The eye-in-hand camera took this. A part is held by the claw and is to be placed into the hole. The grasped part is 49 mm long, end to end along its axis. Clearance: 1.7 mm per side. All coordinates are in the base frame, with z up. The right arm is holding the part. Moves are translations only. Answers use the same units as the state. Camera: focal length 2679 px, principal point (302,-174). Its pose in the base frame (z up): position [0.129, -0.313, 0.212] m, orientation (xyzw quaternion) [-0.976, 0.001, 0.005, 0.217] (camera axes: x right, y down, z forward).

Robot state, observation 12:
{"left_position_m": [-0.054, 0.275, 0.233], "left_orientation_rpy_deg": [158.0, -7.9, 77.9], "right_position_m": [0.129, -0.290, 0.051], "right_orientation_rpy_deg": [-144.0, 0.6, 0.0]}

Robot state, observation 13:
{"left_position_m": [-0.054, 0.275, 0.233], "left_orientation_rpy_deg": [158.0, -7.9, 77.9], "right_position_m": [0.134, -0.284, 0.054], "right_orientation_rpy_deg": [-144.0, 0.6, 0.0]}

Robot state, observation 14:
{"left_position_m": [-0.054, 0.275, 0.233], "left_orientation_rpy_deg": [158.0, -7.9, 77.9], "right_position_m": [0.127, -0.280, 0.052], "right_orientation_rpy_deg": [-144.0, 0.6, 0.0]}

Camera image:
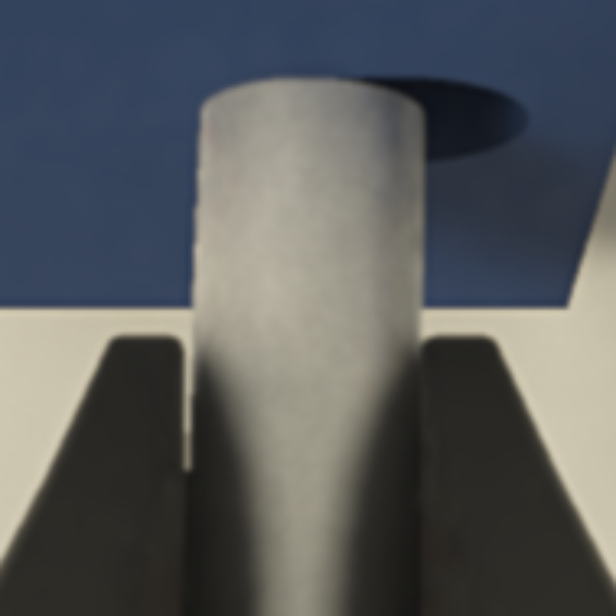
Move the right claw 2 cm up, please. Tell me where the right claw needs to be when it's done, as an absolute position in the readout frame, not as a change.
[0.127, -0.280, 0.072]
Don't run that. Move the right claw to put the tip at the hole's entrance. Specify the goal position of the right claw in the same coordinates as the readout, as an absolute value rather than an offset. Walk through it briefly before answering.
Now at [0.127, -0.280, 0.052]
Move by [0.005, 0.000, -0.002]
x: 0.127 + 0.005 = 0.132
y: -0.280 + 0.000 = -0.280
z: 0.052 - 0.002 = 0.050
Answer: [0.132, -0.280, 0.050]
